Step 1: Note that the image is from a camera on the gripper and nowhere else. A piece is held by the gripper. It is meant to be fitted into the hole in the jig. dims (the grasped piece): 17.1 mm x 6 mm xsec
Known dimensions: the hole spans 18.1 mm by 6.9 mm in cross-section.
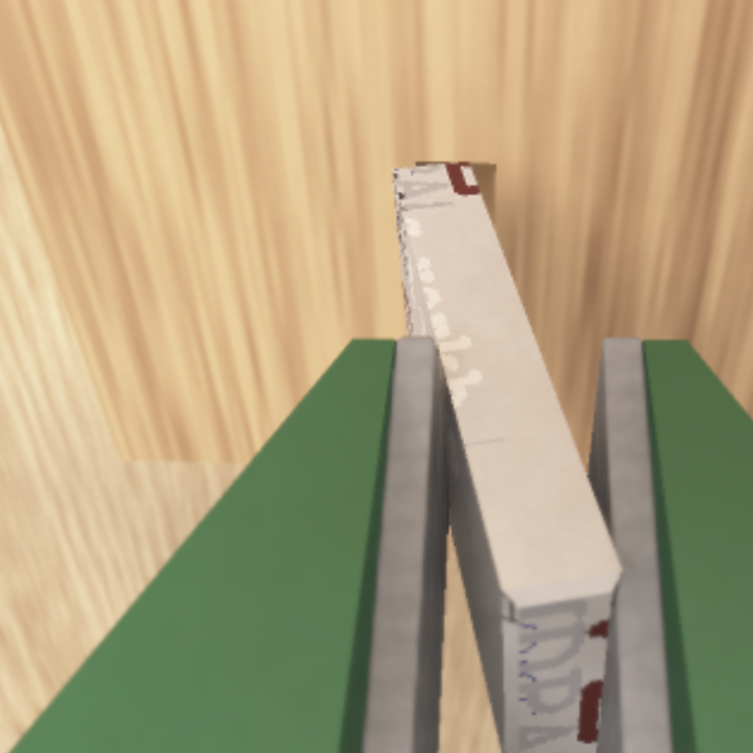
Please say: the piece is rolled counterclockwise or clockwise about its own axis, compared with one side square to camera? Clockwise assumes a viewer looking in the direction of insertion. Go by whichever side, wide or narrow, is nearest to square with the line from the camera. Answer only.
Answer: clockwise

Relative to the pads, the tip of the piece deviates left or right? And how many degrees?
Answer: left, 12°

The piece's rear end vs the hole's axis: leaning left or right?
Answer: right

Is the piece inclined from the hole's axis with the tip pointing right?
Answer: no

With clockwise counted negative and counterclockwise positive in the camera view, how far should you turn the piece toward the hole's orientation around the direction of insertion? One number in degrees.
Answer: -2°

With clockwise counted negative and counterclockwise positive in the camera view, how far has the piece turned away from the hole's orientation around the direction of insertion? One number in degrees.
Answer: +2°

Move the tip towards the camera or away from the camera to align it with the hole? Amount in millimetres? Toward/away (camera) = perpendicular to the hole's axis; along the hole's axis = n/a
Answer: away, 4.5 mm

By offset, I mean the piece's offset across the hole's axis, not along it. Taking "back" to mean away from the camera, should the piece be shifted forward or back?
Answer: back

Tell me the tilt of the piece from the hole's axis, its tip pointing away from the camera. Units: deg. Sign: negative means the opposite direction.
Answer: 4
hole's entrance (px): (456, 251)
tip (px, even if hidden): (435, 255)
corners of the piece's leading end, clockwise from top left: (400, 172), (458, 165), (466, 328), (414, 335)
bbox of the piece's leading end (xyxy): [400, 165, 466, 335]
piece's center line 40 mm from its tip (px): (545, 636)
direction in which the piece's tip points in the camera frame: [-0.20, -0.68, 0.70]
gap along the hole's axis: 7.5 mm
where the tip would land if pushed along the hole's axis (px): (440, 206)
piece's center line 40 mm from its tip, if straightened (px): (394, 666)
